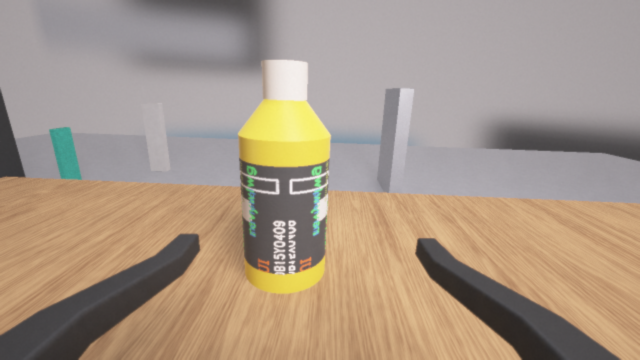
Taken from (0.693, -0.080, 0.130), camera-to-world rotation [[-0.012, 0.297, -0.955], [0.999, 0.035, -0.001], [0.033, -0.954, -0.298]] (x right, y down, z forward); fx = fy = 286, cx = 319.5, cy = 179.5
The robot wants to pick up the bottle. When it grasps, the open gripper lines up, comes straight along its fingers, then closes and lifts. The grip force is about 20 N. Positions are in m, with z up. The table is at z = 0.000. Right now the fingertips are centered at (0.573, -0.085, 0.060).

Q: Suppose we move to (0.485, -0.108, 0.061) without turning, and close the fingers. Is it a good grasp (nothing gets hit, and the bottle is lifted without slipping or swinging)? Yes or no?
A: Yes

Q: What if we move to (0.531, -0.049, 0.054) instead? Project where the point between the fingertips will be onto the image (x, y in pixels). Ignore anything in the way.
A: (370, 220)

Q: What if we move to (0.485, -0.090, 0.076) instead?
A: (307, 164)
